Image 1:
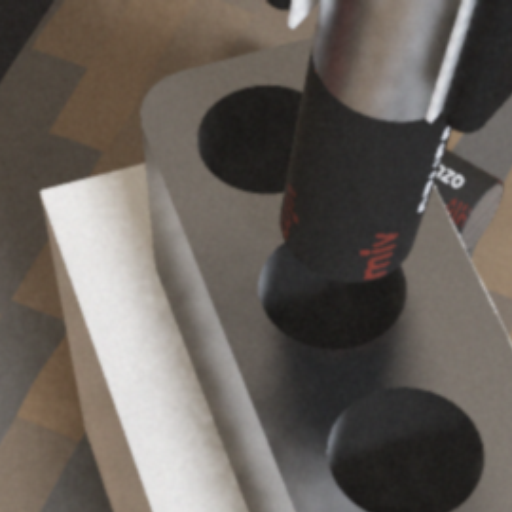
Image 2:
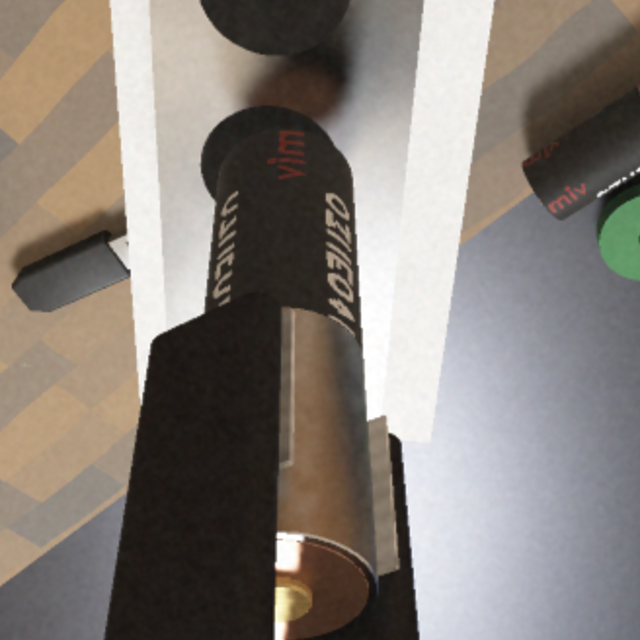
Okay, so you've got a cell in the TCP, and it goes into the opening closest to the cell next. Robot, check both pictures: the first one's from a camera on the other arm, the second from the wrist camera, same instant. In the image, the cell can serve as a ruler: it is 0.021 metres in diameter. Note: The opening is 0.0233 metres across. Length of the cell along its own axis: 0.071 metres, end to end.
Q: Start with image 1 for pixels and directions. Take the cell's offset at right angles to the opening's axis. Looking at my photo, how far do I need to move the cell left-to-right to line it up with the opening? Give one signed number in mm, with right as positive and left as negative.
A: -1.6 mm

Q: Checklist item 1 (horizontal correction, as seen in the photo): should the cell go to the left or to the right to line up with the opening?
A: Left

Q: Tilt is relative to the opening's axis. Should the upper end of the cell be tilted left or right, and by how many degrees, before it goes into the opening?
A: Left, 6 degrees

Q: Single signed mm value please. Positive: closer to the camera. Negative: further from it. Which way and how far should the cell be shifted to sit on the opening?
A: 4.5

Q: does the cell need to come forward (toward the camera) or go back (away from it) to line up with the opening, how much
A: forward, 4.5 mm

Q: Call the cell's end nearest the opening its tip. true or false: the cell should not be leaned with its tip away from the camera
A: true

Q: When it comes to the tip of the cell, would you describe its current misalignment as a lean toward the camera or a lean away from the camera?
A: Away
